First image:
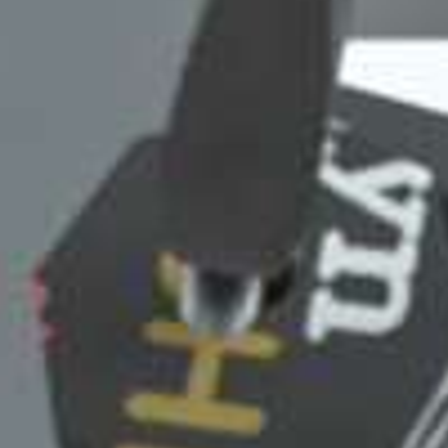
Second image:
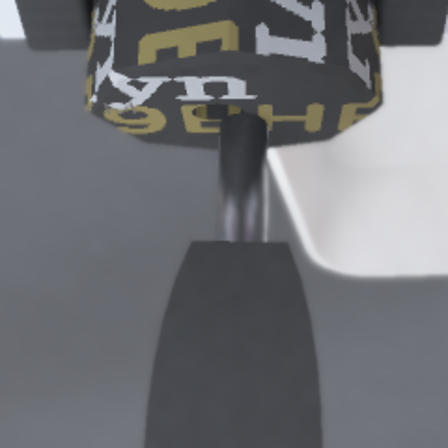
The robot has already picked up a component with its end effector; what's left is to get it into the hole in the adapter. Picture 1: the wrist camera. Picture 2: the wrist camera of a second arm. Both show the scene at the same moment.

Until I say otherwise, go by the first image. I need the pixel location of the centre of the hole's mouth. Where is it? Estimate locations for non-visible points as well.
(258, 273)
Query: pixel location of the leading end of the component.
(217, 302)
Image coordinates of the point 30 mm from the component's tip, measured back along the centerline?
(267, 50)
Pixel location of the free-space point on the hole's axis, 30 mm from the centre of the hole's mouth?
(208, 15)
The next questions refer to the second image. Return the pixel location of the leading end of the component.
(243, 124)
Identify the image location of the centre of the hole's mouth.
(217, 112)
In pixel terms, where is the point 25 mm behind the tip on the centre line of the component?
(236, 401)
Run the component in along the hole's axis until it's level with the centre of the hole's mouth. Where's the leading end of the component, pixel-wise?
(243, 118)
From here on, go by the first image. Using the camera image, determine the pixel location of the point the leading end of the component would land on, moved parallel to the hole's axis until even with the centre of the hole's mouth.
(218, 306)
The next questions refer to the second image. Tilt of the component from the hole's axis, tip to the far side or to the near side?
Far side
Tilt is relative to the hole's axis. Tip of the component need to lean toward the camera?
Yes
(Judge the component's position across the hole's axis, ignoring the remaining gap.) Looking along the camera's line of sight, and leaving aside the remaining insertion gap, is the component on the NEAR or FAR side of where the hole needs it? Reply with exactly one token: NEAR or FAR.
FAR
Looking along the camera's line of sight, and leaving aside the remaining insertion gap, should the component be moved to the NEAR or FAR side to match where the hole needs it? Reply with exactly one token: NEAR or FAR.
NEAR
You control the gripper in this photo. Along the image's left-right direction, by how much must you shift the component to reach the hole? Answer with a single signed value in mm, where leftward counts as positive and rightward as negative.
+2.5 mm
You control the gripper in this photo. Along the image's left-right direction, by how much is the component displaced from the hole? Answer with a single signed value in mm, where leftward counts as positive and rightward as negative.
-2.5 mm
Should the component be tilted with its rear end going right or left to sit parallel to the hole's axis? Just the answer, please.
Right
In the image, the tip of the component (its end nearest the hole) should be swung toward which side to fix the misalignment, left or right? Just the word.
left
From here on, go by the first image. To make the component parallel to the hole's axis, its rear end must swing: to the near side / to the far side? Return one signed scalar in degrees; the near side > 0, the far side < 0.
-3.0
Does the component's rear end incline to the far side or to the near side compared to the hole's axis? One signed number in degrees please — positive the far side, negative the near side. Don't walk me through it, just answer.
-3.0
